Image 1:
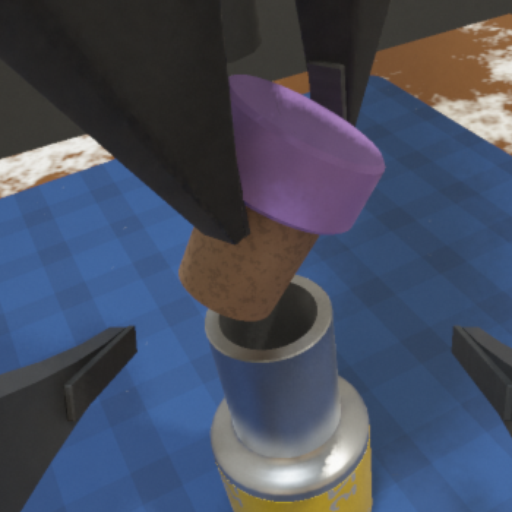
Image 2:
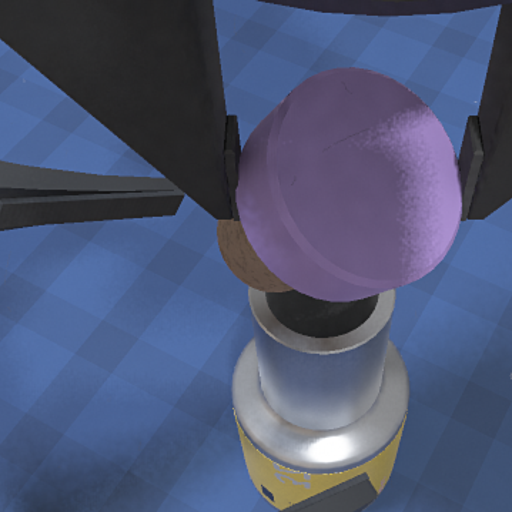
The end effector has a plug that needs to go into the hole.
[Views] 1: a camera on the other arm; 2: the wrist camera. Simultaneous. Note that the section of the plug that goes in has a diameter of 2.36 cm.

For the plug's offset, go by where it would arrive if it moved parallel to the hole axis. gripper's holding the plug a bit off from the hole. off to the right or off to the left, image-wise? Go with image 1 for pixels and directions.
to the left

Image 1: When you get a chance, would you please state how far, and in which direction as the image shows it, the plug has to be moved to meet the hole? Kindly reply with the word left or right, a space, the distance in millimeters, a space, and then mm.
right 7.8 mm

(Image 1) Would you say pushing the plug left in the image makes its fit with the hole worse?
Yes

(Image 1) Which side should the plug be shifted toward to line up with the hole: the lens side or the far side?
the far side

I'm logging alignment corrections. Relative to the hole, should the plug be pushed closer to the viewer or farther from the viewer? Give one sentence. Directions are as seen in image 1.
It should be pushed farther from the viewer.

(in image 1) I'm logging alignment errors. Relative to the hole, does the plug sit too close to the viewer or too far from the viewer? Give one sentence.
It sits too close to the viewer.

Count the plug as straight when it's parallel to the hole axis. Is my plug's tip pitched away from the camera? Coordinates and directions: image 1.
No.

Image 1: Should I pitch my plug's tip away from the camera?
Yes.

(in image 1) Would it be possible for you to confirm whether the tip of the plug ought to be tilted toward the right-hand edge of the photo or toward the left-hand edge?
It ought to be tilted toward the right-hand edge.
